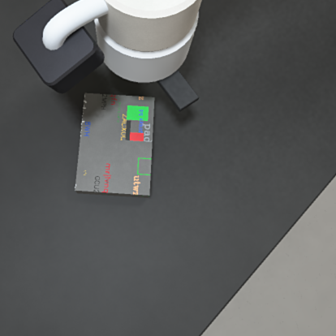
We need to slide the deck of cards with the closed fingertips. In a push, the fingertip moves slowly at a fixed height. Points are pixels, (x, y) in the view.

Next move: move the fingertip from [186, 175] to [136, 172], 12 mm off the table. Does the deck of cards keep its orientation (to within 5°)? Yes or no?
No
